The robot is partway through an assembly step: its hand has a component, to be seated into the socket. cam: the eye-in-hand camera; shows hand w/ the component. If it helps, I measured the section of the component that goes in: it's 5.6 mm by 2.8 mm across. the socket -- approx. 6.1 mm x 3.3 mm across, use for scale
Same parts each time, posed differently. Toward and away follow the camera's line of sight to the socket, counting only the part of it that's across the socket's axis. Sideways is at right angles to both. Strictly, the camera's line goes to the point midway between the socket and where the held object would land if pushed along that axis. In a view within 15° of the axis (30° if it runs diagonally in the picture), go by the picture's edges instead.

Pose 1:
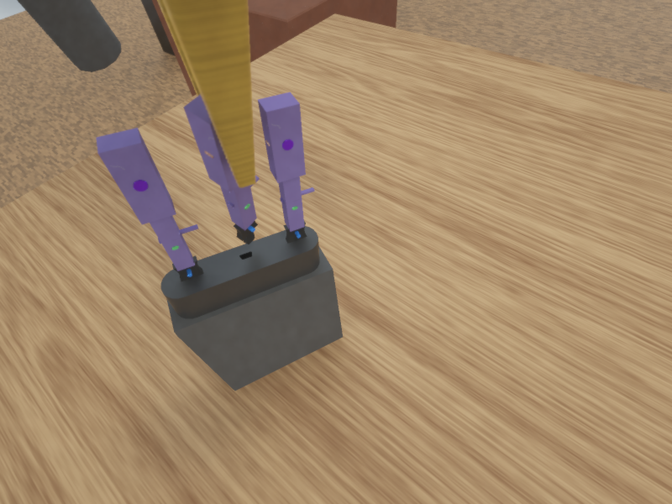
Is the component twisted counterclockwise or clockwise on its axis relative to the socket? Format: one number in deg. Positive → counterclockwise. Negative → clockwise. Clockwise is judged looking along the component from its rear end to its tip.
30
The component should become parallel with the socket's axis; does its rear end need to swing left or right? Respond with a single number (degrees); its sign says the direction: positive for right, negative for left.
0
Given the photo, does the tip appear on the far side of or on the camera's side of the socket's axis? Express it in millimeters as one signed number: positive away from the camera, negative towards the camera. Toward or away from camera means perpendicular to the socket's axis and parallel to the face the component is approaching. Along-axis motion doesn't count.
1.4
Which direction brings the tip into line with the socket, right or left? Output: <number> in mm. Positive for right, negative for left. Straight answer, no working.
-3.6
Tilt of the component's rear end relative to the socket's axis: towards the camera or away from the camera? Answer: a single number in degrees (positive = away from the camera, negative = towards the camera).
-15
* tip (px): (250, 240)

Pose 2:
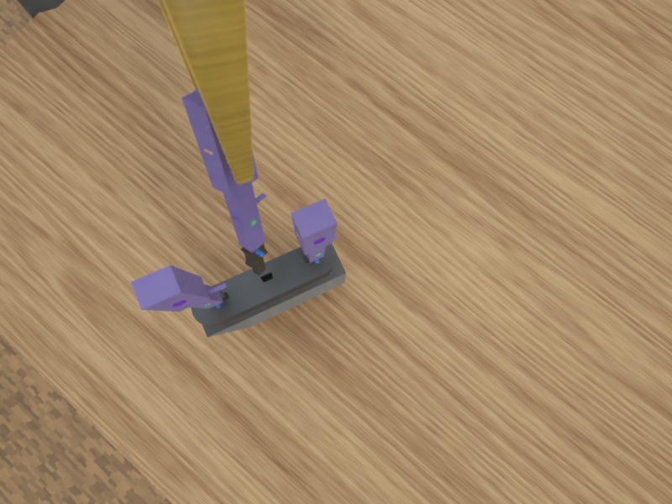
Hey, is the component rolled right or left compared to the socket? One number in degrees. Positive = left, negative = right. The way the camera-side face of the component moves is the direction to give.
-28
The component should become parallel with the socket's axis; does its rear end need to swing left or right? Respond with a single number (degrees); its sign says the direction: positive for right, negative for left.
3
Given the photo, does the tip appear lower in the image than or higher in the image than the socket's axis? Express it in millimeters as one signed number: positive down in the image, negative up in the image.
0.0
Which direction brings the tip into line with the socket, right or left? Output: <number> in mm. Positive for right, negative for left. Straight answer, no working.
0.0
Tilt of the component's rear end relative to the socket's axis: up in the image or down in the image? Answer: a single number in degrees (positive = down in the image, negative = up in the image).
-28
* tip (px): (260, 271)
